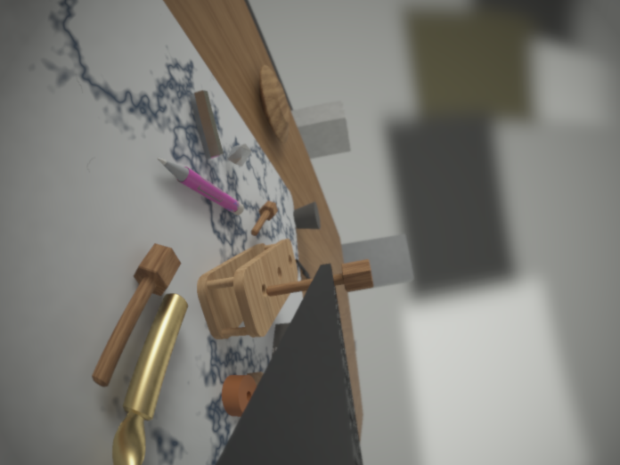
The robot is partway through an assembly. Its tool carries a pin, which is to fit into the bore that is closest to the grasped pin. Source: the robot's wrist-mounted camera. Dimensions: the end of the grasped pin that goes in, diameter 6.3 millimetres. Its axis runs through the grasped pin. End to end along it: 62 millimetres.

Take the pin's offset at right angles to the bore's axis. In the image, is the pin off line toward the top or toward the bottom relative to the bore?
Toward the bottom

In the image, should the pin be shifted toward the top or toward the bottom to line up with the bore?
Toward the top

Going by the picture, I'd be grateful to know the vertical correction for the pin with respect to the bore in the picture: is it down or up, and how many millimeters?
Up, 1 mm

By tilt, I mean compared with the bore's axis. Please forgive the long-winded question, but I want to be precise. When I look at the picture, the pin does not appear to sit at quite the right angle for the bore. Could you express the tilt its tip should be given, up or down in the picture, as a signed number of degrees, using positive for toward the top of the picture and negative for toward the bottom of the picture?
+2°
